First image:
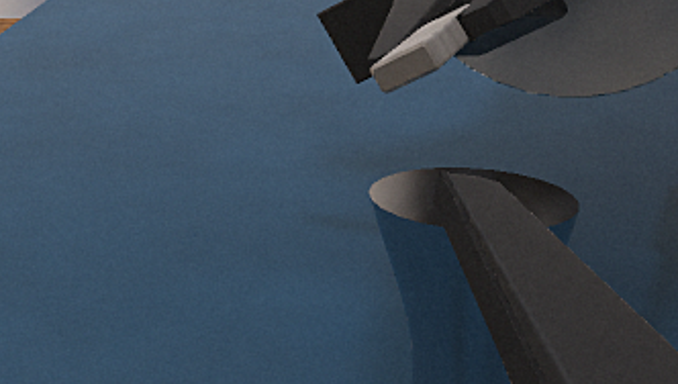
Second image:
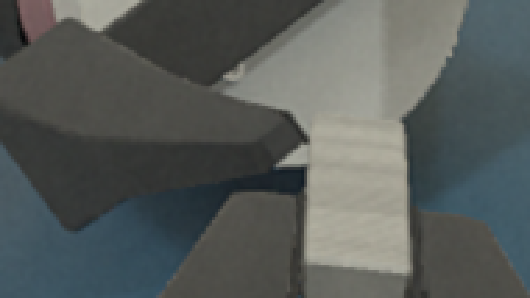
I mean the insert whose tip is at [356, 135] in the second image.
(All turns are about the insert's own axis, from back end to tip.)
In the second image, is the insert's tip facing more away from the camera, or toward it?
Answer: away

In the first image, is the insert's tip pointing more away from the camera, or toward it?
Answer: toward

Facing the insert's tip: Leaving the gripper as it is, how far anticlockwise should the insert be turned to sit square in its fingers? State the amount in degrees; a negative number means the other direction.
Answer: 0
